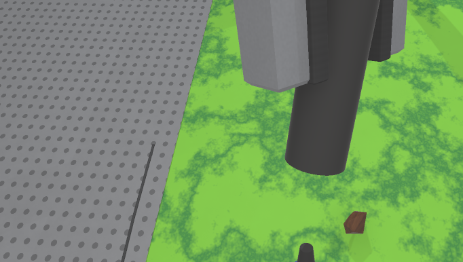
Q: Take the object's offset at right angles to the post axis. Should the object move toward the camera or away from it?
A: toward

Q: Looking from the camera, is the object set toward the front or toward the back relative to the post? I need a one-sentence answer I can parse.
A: It is set toward the back.

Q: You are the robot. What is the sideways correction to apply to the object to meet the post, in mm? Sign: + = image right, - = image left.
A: -2 mm

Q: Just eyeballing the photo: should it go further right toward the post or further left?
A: It should go further left.

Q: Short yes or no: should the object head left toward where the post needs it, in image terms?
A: Yes

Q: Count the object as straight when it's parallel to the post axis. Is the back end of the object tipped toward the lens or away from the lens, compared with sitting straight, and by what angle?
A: Away from the lens, 6°

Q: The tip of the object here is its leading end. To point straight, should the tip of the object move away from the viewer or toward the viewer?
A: away

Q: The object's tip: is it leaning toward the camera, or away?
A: toward

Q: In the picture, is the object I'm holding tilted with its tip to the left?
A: Yes

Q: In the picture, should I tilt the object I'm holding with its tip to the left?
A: No
